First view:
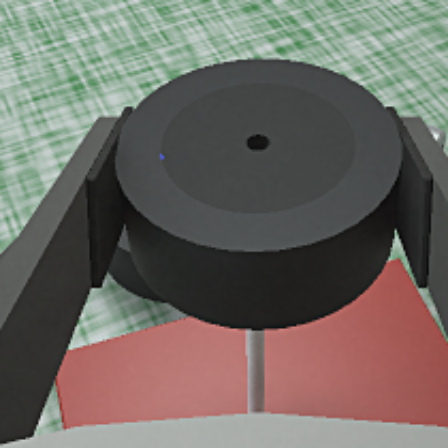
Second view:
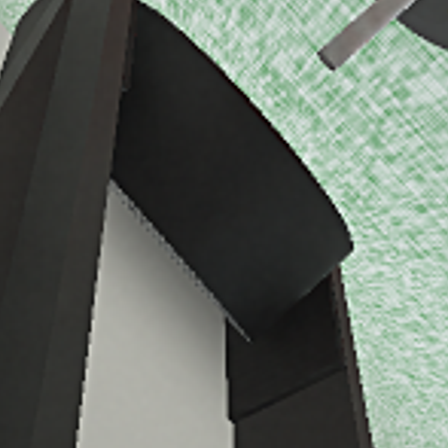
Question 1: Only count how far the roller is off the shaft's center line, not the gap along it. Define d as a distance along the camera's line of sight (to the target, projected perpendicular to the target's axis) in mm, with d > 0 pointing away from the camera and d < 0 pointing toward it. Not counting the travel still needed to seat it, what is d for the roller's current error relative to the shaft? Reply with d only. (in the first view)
1.1
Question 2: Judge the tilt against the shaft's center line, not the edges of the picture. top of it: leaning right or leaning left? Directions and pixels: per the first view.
left
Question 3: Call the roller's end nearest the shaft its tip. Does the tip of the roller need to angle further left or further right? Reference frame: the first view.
Further left
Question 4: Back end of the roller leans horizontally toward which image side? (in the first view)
Left
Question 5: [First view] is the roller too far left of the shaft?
no
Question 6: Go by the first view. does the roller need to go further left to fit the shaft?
yes
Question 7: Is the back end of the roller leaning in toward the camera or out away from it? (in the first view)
away
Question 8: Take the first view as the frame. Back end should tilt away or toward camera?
toward
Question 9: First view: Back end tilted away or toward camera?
away
